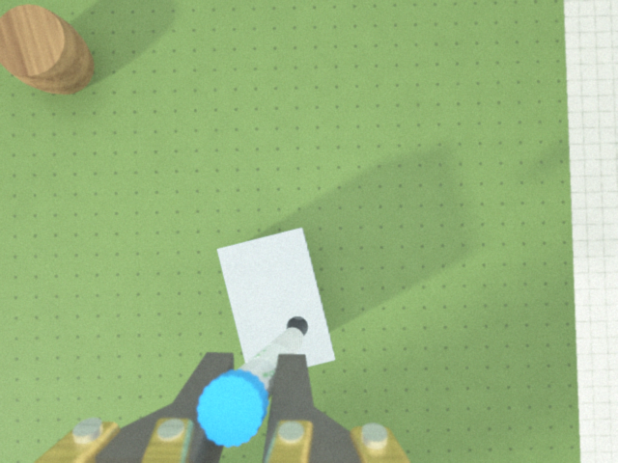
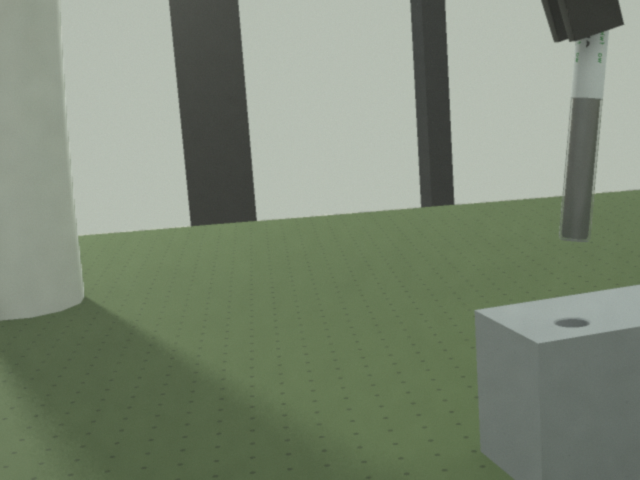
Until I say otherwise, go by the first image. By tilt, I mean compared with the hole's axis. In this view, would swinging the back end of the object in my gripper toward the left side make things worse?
Yes

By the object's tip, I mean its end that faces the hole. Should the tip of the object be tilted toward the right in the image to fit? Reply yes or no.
no

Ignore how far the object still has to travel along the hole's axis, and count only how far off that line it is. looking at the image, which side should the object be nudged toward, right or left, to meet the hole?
right

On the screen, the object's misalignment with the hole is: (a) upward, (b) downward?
(a) upward

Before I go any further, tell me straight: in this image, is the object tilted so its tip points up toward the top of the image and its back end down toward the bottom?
No

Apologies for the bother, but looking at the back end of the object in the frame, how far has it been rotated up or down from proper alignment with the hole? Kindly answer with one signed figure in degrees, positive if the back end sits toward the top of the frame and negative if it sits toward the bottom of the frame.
+8°
